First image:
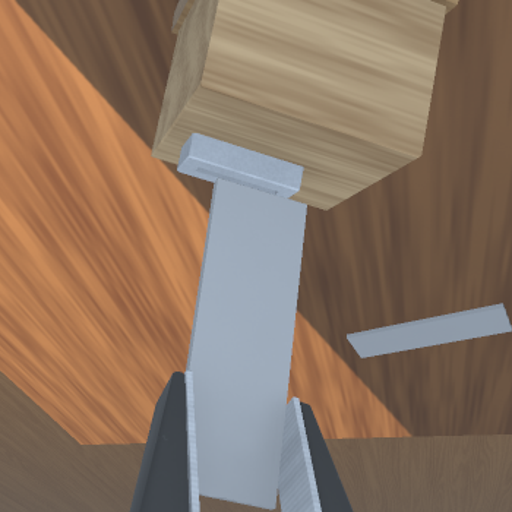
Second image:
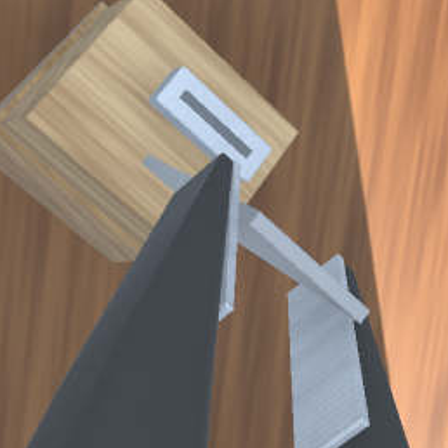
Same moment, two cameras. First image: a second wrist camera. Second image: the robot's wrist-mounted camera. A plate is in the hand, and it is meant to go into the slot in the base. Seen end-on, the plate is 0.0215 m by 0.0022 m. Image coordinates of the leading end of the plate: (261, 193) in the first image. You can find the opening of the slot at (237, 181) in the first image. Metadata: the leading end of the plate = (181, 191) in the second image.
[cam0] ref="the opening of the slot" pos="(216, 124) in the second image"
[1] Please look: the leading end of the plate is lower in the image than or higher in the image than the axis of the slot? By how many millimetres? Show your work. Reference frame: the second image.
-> Tip at (181, 191), slot at (216, 124)
Gap along the axis ≈ 9.7 mm
Pushed straight in, it lands at (166, 190)
Its miss has a component of 64.3 px toward the bottom of the picture
Scale that way ≈ 4.46 px/mm
Offset = 64.3 / 4.46 = 14.4 mm
=> Lower, 14.4 mm

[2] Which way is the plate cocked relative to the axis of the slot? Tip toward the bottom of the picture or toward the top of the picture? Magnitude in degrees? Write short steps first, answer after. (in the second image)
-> Tip at (181, 191)
50 mm back along its center line: (264, 241)
If it were straight, that would be at (296, 201)
The difference has a component of 38.2 px toward the bottom of the picture
At about 6.62 px/mm, that's 38.2 / 6.62 = 5.8 mm
Its back end leans asin(5.8 / 50) = 7° that way, so its tip points toward the top of the picture
=> Up, 7°

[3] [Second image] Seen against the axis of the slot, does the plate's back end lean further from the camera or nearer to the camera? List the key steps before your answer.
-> Tip at (181, 191)
50 mm back along its center line: (264, 241)
If it were straight, that would be at (296, 201)
The difference has a component of 31.2 px nearer to the camera
At about 5.76 px/mm, that's 31.2 / 5.76 = 5.4 mm
Its back end leans asin(5.4 / 50) = 6° that way, so its tip points further from the camera
=> Nearer

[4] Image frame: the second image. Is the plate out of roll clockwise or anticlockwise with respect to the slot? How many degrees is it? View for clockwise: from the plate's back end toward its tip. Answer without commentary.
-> 0°

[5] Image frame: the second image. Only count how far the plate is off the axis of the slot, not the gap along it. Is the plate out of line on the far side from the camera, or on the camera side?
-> On the camera side, 12.3 mm.

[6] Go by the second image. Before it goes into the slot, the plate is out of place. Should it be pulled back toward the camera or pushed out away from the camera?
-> Pushed out
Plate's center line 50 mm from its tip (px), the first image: (233, 410)
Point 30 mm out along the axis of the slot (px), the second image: (276, 118)
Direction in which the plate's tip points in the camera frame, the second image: [-0.36, 0.01, 0.93]
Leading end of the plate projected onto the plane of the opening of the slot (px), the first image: (269, 152)

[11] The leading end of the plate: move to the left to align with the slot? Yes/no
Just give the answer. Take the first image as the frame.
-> Yes

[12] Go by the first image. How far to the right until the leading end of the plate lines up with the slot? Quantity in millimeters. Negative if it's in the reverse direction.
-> -6.0

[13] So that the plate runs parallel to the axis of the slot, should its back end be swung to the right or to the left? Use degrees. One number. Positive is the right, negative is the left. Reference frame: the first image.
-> -3

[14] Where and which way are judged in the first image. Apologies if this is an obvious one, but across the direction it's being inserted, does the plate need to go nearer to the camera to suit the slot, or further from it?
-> further

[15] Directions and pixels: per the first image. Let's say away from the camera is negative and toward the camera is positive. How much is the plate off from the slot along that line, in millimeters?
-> +18.0 mm
